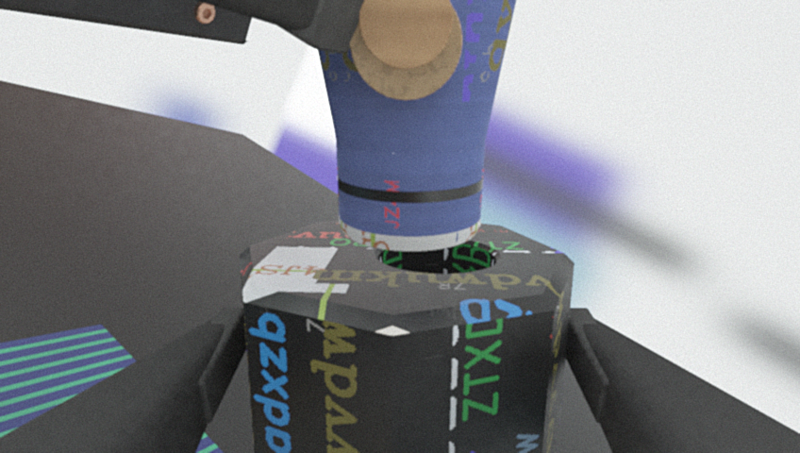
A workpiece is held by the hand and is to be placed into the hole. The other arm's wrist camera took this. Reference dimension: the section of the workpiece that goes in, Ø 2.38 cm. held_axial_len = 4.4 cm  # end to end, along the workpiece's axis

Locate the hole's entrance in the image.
[436, 253]

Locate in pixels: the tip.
[409, 226]

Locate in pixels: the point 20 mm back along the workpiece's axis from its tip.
[410, 106]

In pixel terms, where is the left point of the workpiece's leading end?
[344, 225]

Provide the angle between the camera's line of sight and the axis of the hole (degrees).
73

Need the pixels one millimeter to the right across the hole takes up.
4.3

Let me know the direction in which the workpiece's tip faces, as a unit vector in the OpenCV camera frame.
[0.00, 0.95, 0.31]

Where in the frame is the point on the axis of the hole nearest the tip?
[438, 198]

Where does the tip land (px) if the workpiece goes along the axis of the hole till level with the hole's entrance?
[408, 297]

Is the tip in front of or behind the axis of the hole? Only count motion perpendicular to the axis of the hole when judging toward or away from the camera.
in front

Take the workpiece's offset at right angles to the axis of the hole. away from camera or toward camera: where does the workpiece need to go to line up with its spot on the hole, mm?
away from camera, 27.3 mm

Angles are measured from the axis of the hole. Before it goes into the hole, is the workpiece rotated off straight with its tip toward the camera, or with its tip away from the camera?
It's rotated with its tip away from the camera.

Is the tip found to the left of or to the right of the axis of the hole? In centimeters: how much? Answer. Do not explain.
0.54 cm left

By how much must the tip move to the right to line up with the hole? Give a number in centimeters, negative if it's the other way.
0.54
